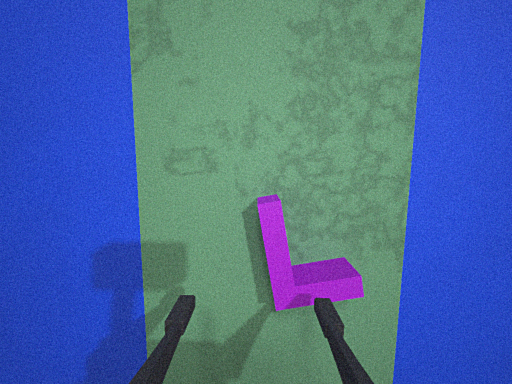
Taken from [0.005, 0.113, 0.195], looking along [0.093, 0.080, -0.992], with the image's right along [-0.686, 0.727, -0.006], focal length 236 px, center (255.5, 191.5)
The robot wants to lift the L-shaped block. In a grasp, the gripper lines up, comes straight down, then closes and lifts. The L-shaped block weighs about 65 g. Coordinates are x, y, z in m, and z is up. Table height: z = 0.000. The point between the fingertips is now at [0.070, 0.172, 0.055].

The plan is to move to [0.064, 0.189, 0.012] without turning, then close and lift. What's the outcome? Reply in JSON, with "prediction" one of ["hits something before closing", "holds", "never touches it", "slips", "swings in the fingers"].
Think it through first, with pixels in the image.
Open fingertips: [229, 279] and [321, 281]
Their height above the table: 0.012 m
Way in: a finger hits the L-shaped block at [342, 290].
Answer: {"prediction": "hits something before closing"}

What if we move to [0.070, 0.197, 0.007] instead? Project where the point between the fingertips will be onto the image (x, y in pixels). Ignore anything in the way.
[276, 288]

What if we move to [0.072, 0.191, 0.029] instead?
[272, 300]

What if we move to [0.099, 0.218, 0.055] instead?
[275, 377]
